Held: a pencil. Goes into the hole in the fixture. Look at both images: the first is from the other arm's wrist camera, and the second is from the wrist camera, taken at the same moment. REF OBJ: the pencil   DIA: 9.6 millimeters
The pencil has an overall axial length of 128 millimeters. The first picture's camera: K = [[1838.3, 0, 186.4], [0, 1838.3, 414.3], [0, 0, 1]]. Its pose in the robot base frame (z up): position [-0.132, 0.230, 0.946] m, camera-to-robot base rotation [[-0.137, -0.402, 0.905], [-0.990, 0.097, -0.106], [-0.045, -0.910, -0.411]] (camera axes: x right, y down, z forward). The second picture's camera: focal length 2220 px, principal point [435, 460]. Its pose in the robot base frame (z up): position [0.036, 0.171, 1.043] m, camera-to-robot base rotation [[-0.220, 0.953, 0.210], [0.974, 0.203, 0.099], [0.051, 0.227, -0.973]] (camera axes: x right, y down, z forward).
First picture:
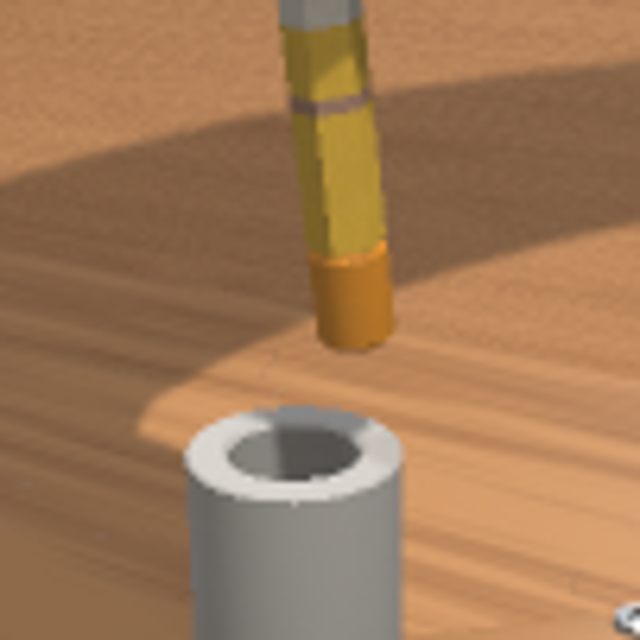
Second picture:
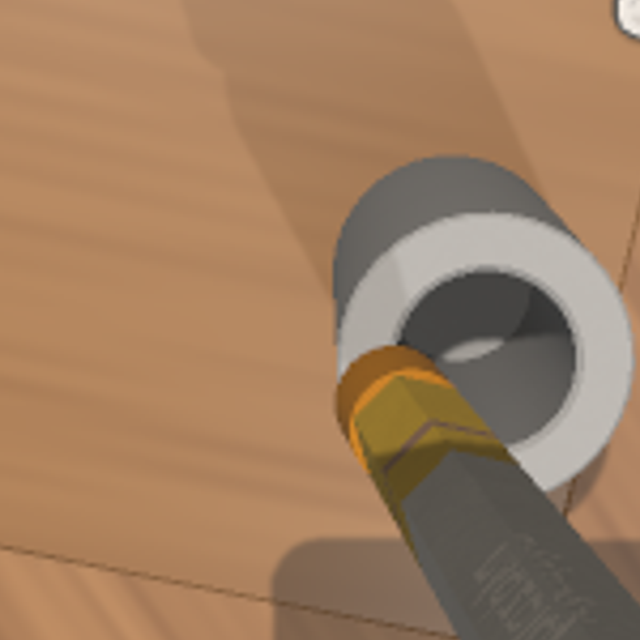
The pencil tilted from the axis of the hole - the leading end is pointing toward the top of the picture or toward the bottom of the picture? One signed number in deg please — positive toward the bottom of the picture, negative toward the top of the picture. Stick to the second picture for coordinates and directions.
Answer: 0

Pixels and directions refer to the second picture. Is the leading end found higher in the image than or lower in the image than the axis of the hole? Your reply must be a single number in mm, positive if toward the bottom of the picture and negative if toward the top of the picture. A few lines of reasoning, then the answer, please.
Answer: Leading end at [390, 399], hole at [486, 362]
Gap along the axis ≈ 12.7 mm
Pushed straight in, it lands at [385, 371]
Its miss has a component of 7.9 px toward the bottom of the picture
Scale that way ≈ 11.03 px/mm
Offset = 7.9 / 11.03 = 0.7 mm
Answer: 0.7

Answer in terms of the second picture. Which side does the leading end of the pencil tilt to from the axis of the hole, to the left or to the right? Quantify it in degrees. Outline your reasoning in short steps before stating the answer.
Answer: Leading end at [390, 399]
50 mm back along its center line: [498, 557]
If it were straight, that would be at [415, 562]
The difference has a component of 83.1 px to the right
At about 16.16 px/mm, that's 83.1 / 16.16 = 5.1 mm
Its tail end leans asin(5.1 / 50) = 6° that way, so its leading end points to the left
Answer: 6 degrees left
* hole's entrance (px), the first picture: [293, 449]
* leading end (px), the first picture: [357, 339]
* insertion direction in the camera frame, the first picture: [0.05, 0.91, 0.41]
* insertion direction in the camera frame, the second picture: [-0.05, -0.23, 0.97]
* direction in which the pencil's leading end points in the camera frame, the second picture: [-0.15, -0.22, 0.96]
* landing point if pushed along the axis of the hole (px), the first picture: [357, 433]
